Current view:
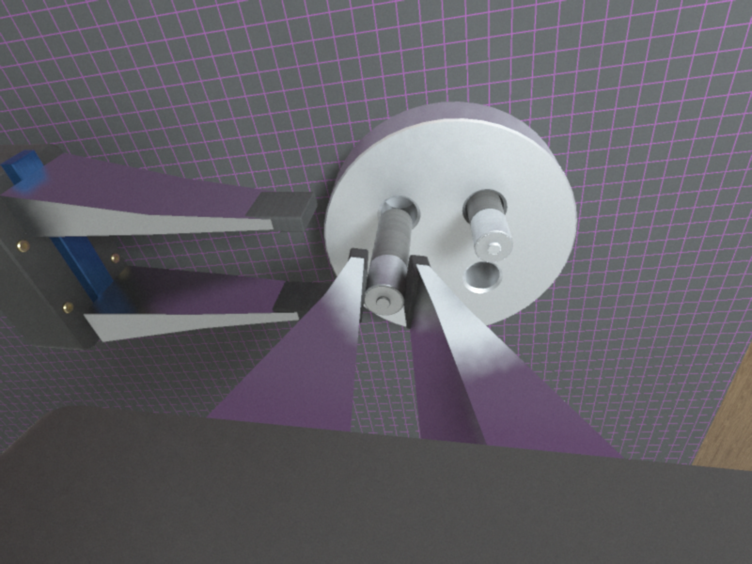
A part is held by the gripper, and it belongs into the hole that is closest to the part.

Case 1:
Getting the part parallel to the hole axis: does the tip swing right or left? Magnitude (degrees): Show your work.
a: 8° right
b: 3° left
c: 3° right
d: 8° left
Tip at [395, 222]
50 mm back along its center line: [383, 301]
If it were straight, that would be at [390, 298]
The difference has a component of 6.9 px left
At about 2.94 px/mm, that's 6.9 / 2.94 = 2.3 mm
Its tail end leans asin(2.3 / 50) = 3° that way, so its tip points right
Answer: b
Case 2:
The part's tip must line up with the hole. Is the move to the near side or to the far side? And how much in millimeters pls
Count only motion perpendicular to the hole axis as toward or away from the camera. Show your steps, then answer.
Tip at [395, 222], hole at [398, 215]
Gap along the axis ≈ 6.7 mm
Pushed straight in, it lands at [396, 214]
Its miss has a component of 0.0 px to the near side
Scale that way ≈ 2.01 px/mm
Offset = 0.0 / 2.01 = 0.0 mm
Answer: 0.0 mm
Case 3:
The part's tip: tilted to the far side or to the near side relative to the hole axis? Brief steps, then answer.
If it were straight, the part would be seen about 31° from end-on
It's seen about 32° from end-on
Its tail end leans 32 - 31 = 1° to the far side, so its tip points to the near side
Answer: near side
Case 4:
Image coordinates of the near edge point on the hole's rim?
[400, 198]
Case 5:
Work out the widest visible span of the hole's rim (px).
37 px
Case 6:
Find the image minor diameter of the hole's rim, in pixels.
33 px
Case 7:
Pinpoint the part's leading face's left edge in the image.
[378, 221]
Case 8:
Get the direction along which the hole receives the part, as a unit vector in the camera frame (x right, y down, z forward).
[0.07, -0.62, 0.79]
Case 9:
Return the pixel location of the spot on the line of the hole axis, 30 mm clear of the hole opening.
[396, 254]
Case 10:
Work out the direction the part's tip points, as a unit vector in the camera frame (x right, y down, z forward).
[0.12, -0.63, 0.76]
